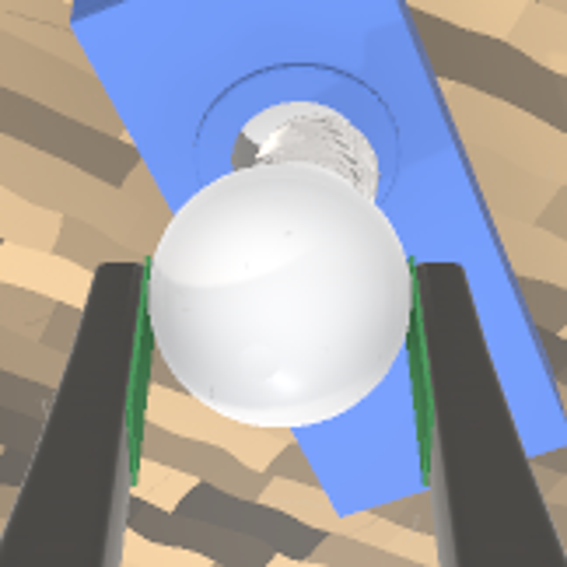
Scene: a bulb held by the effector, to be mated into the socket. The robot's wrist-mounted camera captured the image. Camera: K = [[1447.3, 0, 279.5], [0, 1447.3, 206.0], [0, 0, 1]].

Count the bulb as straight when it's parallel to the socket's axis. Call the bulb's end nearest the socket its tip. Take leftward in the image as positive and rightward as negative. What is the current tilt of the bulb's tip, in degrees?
-9.6°
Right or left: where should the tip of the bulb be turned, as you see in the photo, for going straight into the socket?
left
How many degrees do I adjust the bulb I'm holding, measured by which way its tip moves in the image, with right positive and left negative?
-9.6°
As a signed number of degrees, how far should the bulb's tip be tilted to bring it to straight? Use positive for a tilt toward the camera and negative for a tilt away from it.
+9.2°
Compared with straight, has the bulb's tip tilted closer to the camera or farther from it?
Farther from the camera.
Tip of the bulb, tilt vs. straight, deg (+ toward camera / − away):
-9.2°
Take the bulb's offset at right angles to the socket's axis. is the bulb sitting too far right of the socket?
yes
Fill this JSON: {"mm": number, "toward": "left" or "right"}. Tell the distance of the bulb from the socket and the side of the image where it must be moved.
{"mm": 3, "toward": "left"}
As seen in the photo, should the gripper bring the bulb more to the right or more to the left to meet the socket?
It should bring it more to the left.
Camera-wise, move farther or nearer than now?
Farther
